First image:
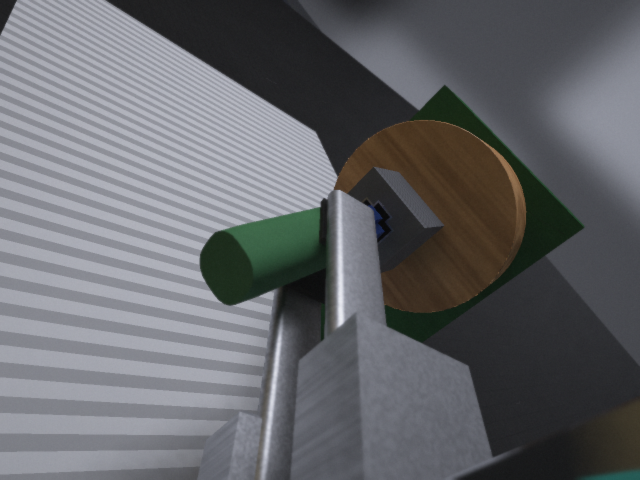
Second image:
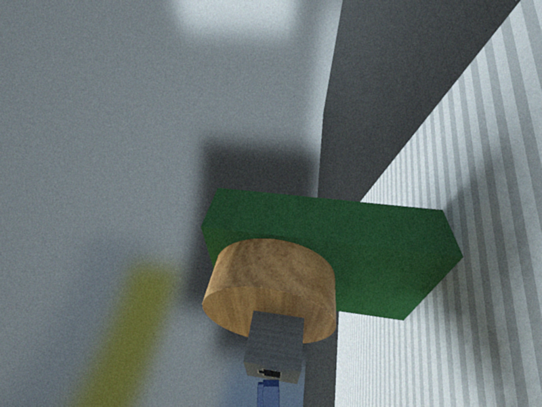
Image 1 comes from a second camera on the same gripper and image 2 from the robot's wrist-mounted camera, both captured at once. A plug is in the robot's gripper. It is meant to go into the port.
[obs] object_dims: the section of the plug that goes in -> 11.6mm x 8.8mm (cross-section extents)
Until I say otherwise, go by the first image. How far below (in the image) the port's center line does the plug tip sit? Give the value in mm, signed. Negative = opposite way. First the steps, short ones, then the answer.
Tip at (365, 223), port at (370, 222)
Gap along the axis ≈ 3.5 mm
Pushed straight in, it lands at (370, 223)
Its miss has a component of 0.6 px down in the image
Scale that way ≈ 3.3 px/mm
Offset = 0.6 / 3.3 = 0.2 mm
=> +0.2

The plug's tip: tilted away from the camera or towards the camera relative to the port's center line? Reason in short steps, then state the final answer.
If it were straight, the plug would be seen about 25° from end-on
It's seen about 31° from end-on
Its back end leans 31 - 25 = 6° away from the camera, so its tip points towards the camera
=> towards

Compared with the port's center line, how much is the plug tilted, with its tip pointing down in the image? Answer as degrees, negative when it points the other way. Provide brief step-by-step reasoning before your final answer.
Tip at (365, 223)
50 mm back along its center line: (245, 262)
If it were straight, that would be at (258, 229)
The difference has a component of 32.4 px down in the image
At about 4.96 px/mm, that's 32.4 / 4.96 = 6.5 mm
Its back end leans asin(6.5 / 50) = 7° that way, so its tip points up in the image
=> -7

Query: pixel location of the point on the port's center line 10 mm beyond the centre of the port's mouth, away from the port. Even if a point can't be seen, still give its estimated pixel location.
(355, 223)

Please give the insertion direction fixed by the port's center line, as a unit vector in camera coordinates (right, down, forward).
[0.52, -0.06, 0.85]

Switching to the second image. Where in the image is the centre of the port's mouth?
(271, 373)

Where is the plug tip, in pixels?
(271, 383)

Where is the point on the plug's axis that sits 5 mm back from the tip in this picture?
(271, 397)

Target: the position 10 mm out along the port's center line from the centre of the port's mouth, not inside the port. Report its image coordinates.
(268, 402)

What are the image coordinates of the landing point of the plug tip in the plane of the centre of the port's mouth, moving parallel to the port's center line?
(272, 373)

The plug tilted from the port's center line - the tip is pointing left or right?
left

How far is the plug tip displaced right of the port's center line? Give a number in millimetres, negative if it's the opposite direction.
+0.1
